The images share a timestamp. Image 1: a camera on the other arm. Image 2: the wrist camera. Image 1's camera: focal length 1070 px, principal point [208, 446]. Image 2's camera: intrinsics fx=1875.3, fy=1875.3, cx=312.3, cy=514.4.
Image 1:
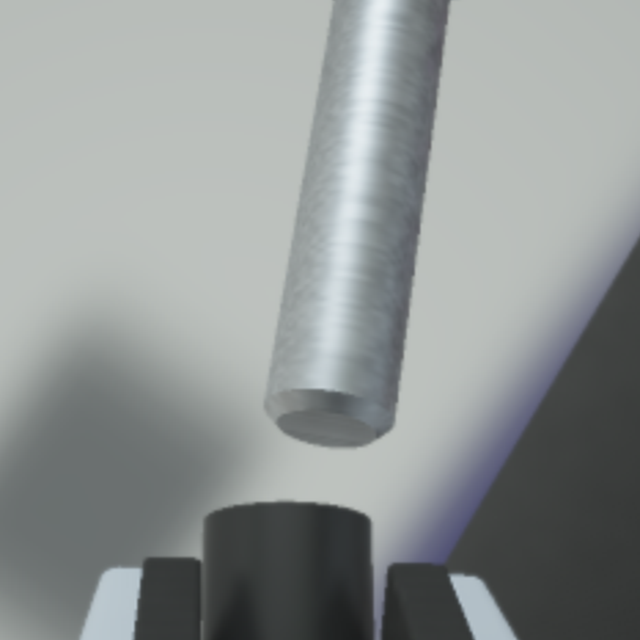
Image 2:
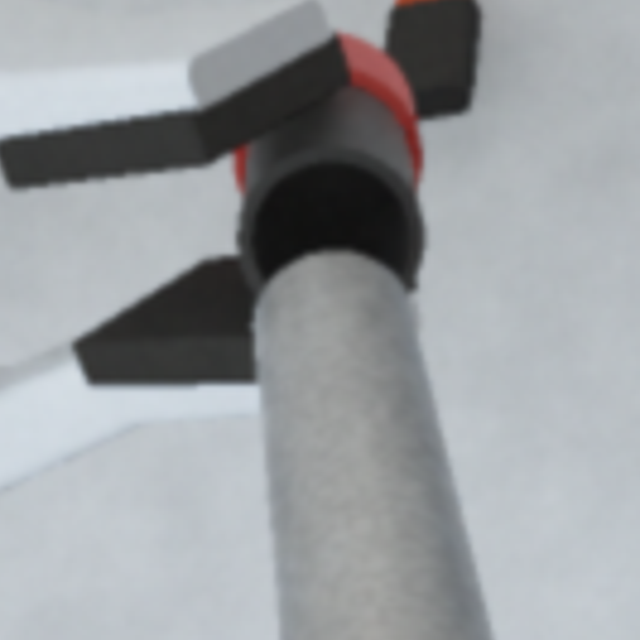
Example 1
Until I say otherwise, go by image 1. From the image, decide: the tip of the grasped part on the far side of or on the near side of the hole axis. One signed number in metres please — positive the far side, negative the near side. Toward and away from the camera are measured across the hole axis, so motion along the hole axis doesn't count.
-0.0009
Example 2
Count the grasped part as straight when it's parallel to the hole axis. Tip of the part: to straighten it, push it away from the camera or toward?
Away
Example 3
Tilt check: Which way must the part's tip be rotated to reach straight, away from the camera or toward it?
The tip must be rotated 1.8° away from the camera.
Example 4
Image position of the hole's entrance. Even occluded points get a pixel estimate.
[286, 522]
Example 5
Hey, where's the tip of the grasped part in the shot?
[326, 430]
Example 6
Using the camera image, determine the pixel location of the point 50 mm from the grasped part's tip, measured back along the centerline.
[384, 47]
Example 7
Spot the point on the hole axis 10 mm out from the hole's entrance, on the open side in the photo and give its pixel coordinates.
[286, 432]
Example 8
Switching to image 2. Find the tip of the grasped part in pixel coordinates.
[332, 317]
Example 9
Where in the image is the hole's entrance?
[331, 240]
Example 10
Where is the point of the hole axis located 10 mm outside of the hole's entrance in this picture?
[332, 271]
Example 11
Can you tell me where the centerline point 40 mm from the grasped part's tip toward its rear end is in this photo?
[373, 564]
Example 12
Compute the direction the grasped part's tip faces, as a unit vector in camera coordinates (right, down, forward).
[-0.06, -0.53, 0.85]
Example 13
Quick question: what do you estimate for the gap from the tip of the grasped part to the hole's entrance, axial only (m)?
0.0099 m
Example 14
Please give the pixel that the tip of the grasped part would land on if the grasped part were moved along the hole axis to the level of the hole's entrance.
[331, 285]
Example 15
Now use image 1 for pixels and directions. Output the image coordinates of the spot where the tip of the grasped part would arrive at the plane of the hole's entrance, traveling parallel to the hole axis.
[327, 520]
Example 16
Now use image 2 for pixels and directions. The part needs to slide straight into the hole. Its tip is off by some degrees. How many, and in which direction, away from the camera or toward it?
8.4 degrees, toward the camera.
